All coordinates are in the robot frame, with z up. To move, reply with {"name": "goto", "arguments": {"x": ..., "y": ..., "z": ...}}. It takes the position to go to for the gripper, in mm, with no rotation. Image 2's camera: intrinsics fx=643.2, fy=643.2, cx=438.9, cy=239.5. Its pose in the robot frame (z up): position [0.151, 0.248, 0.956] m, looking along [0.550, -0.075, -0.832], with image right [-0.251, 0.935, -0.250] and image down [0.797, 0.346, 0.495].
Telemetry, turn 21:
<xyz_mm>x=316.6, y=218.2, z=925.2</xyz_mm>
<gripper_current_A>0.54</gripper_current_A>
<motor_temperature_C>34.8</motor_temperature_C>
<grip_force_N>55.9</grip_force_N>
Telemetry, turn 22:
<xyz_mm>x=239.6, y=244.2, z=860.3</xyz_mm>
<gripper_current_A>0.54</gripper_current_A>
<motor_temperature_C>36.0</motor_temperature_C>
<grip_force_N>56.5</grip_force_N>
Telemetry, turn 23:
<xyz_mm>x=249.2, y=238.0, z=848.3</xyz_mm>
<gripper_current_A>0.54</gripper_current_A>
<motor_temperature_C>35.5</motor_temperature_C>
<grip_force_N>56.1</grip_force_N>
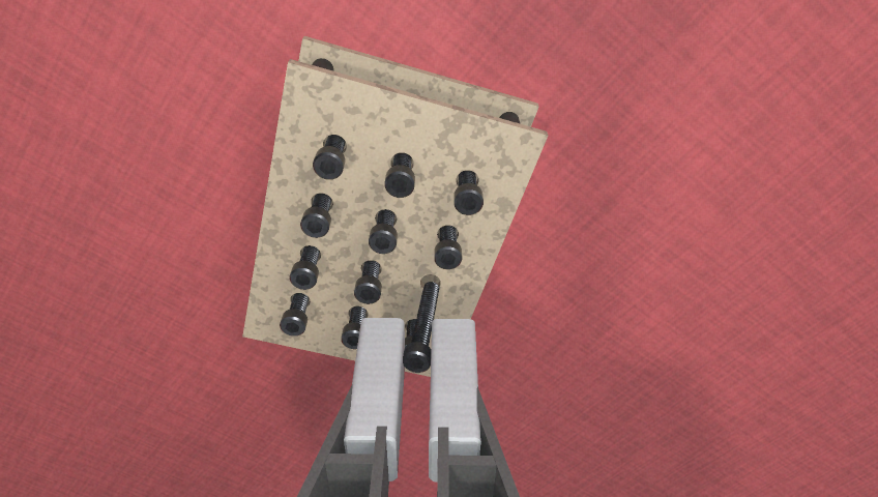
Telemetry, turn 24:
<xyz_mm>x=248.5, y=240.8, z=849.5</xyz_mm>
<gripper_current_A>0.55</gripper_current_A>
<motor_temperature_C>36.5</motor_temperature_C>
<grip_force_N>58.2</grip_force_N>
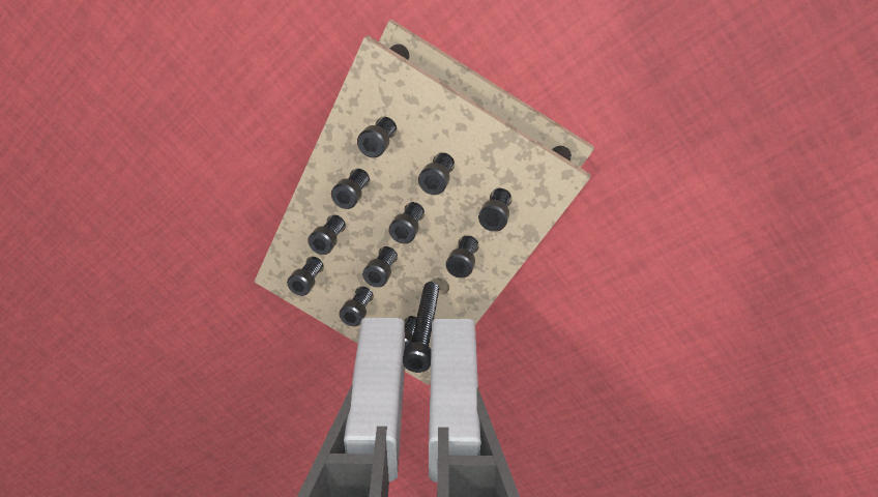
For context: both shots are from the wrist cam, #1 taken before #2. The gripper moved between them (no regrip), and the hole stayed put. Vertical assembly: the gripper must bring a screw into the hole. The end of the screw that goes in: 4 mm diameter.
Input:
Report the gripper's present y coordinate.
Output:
240.8
